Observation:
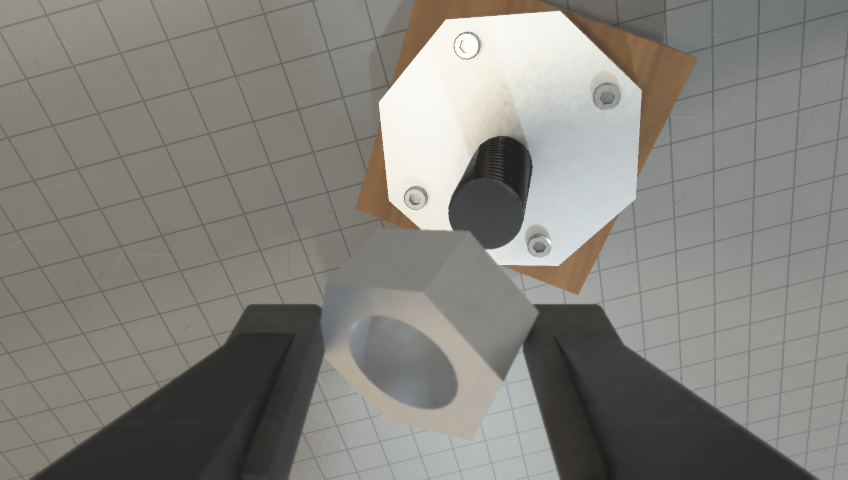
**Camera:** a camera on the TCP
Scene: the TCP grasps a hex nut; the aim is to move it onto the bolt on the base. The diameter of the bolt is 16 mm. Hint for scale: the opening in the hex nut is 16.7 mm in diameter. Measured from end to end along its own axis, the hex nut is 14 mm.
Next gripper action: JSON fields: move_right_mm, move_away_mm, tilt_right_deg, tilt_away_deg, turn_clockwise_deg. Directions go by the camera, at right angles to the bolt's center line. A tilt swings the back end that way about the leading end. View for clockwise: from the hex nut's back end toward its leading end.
{"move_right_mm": 1.5, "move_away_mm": -0.9, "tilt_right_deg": 11, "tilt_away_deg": -18, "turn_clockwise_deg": 0}
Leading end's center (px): (445,301)
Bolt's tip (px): (485,215)
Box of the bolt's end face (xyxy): [450, 181, 521, 248]
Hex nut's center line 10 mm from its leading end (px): (413,346)
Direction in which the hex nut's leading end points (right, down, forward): [0.46, -0.55, 0.70]
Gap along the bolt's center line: 36.5 mm
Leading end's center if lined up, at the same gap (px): (456,299)
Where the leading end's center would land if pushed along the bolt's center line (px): (476,217)
